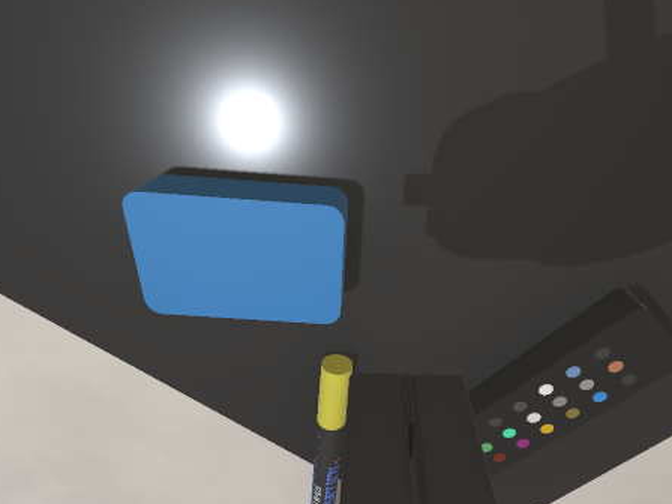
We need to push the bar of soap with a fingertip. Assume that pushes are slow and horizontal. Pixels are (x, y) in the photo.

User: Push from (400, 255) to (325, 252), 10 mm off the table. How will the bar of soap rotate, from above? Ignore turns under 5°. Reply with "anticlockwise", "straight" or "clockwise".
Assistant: straight
